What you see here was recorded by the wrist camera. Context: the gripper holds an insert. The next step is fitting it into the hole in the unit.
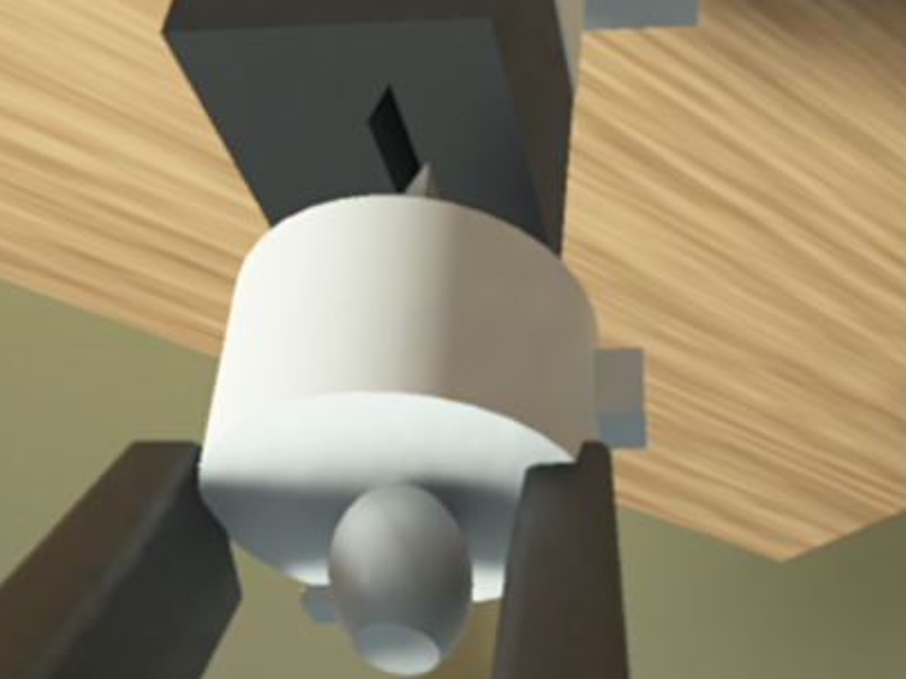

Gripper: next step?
Tilt the insert's rear end 2.7 degrees left, pivoting on its tip. Twist it 3.3 degrees counterclockwise, as seen from its rear end. Move the insert 5.4 mm left and 5.4 mm away from the camera. Then slide it straight in.
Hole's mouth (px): (403, 167)
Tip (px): (434, 232)
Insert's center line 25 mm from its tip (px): (419, 394)
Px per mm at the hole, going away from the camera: 4.6
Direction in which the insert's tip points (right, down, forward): [-0.05, -0.83, 0.55]
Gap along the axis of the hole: 14.6 mm
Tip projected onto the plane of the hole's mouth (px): (447, 149)
